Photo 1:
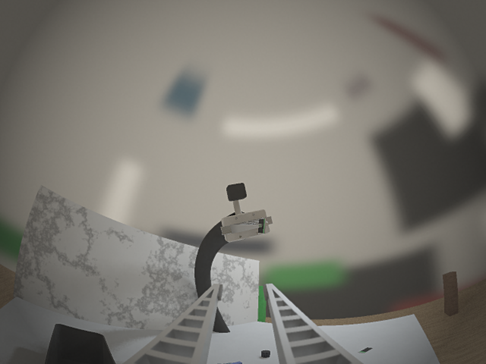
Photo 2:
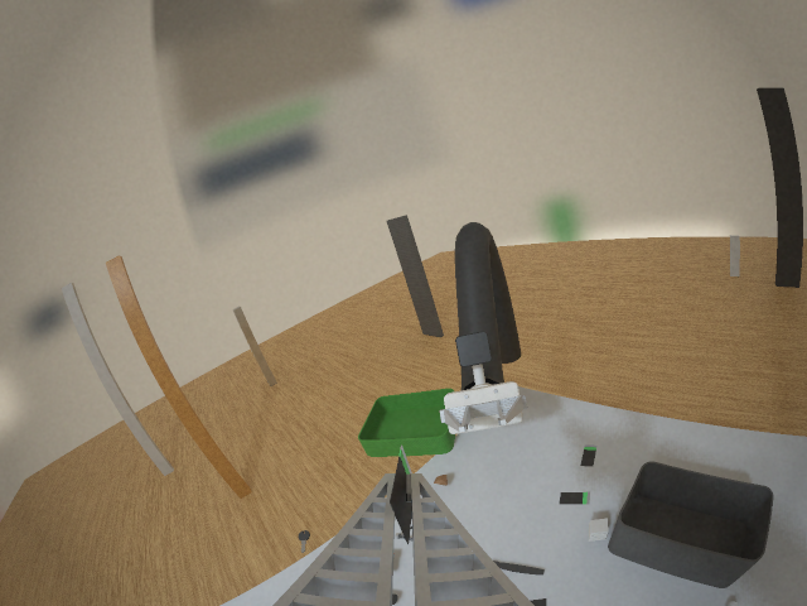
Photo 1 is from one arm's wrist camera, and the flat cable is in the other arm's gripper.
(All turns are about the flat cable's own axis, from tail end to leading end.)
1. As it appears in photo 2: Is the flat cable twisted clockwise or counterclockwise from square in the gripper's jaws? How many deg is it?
17° counterclockwise
